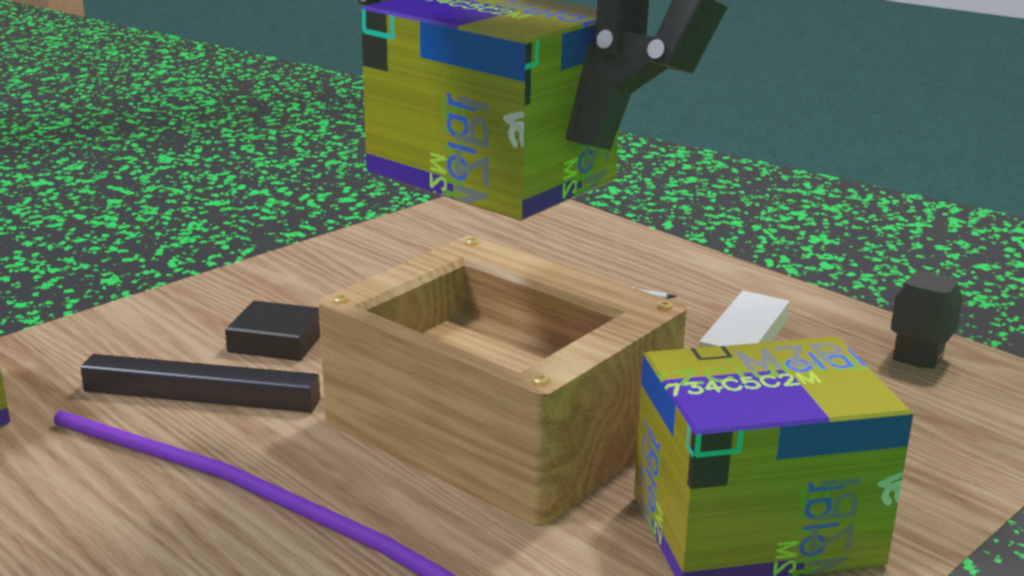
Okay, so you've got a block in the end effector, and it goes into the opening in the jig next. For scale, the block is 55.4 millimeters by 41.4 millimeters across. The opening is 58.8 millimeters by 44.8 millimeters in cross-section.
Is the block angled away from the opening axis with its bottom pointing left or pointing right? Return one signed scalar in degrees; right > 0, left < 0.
0
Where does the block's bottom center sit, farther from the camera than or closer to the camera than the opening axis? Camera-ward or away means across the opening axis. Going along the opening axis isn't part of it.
closer
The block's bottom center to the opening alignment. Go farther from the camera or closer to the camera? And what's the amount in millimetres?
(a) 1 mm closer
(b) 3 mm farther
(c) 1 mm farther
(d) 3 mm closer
c
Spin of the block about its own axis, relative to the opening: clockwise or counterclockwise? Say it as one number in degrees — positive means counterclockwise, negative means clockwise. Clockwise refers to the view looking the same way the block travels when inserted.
0
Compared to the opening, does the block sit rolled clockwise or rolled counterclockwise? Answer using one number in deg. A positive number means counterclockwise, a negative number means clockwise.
0
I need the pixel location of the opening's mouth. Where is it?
(489, 308)
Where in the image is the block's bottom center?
(490, 177)
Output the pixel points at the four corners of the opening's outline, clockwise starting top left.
(363, 305), (464, 259), (616, 312), (519, 367)
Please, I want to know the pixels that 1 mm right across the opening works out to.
3.4
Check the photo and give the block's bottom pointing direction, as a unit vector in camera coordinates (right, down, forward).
[-0.02, 0.91, 0.42]
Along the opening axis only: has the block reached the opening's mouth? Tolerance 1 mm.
no
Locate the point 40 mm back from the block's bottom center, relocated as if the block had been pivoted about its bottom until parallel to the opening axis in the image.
(491, 33)
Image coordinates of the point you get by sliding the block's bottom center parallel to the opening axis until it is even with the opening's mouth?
(489, 311)
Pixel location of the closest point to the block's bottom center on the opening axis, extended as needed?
(489, 175)
